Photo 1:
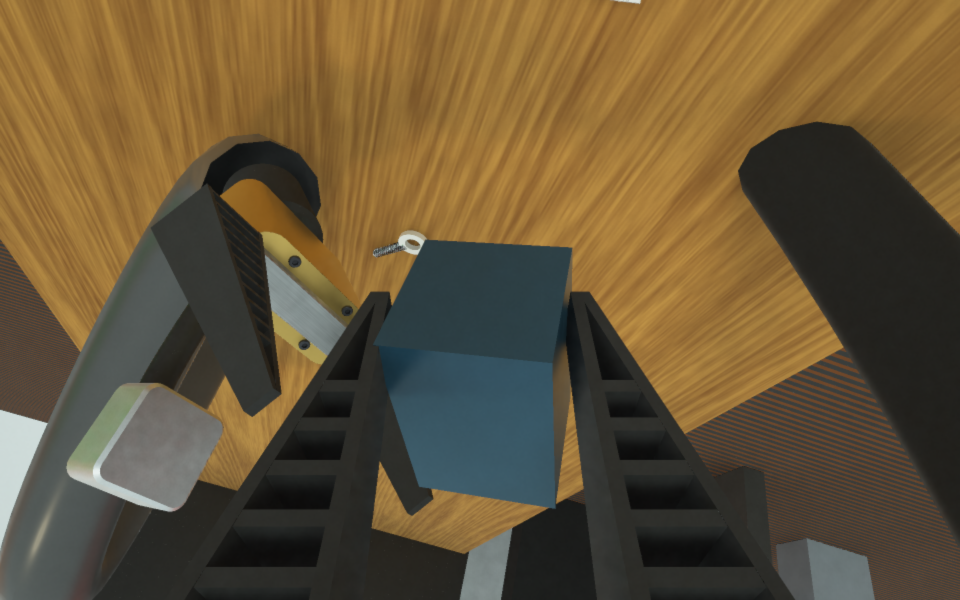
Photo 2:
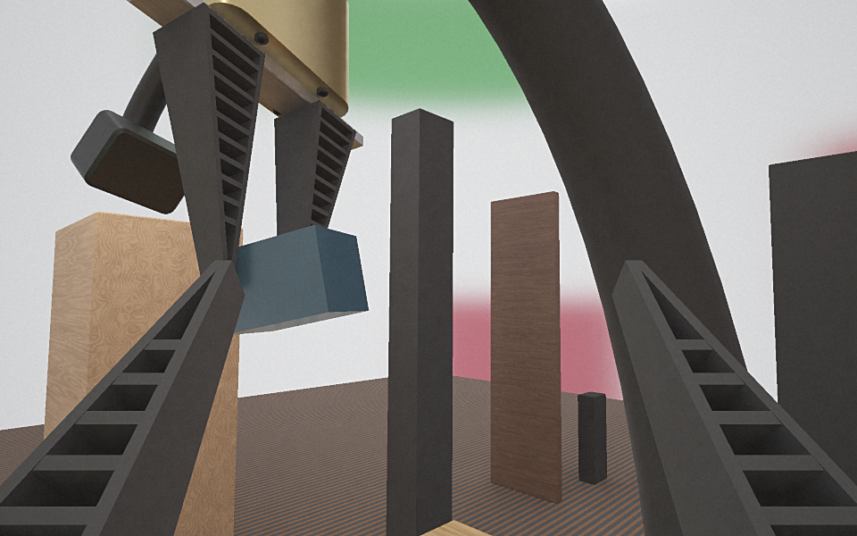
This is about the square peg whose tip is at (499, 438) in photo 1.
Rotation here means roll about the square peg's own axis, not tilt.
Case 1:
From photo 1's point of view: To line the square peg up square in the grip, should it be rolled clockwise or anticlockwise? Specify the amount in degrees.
13 deg anticlockwise
